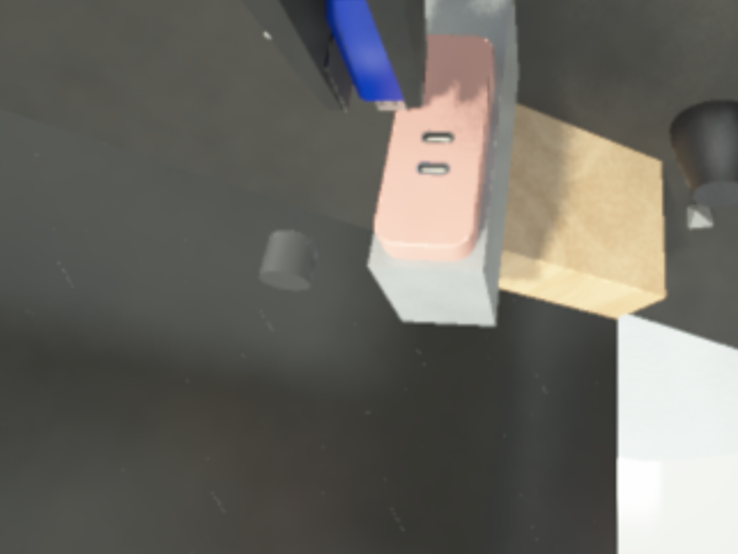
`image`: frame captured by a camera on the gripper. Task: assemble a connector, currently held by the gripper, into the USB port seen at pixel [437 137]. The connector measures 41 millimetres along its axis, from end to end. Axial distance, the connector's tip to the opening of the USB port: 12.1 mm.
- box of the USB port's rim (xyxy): [423, 133, 452, 141]
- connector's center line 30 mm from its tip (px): [363, 28]
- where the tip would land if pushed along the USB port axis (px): [400, 132]
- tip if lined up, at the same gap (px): [430, 111]
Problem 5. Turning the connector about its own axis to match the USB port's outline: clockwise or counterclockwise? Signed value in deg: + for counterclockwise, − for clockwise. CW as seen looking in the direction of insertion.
-3
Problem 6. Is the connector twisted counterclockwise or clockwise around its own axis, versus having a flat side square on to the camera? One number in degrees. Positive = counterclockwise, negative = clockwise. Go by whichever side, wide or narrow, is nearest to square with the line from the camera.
-21
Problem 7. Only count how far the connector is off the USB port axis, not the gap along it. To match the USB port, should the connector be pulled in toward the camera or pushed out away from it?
Pulled in
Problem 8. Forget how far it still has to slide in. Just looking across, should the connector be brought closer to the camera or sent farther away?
closer
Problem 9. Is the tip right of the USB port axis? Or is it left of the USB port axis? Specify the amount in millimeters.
left, 10.1 mm
